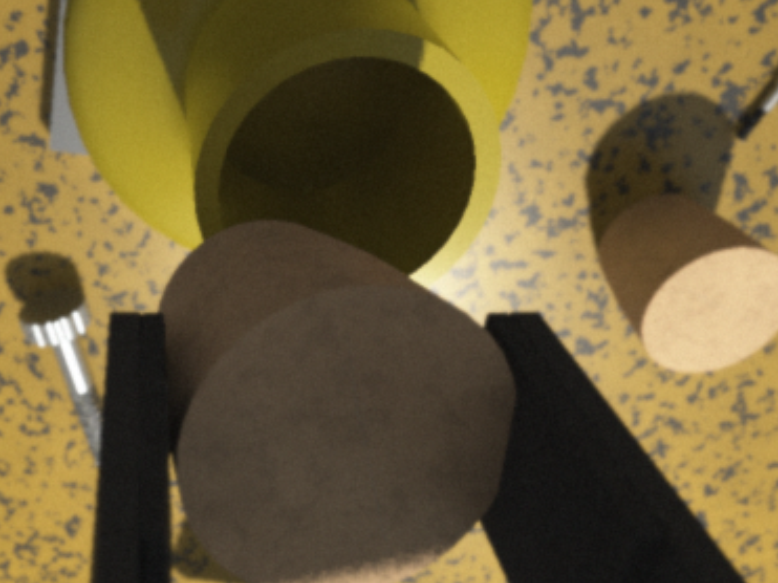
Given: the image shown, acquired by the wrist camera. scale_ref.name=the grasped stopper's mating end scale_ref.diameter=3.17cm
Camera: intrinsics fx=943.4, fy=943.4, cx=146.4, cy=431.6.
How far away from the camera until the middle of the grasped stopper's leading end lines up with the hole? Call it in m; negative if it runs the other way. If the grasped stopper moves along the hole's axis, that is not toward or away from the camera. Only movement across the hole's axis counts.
-0.0115

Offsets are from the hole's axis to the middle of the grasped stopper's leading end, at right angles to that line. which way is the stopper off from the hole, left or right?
left

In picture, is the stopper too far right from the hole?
No

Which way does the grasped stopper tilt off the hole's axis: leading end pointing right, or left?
left

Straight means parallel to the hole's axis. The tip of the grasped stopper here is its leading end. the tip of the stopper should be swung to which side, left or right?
right

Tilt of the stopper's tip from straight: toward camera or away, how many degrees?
Away, 8°

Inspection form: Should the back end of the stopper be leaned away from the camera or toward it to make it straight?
The back end should be leaned 8° away from the camera.
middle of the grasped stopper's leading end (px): (259, 325)
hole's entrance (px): (345, 188)
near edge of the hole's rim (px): (317, 64)
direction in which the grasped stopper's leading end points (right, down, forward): [-0.13, -0.44, 0.89]
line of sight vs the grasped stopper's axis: 24°
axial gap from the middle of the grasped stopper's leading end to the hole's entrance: 0.0071 m
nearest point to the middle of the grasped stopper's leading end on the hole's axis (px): (355, 212)
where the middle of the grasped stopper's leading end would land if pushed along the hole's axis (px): (255, 298)
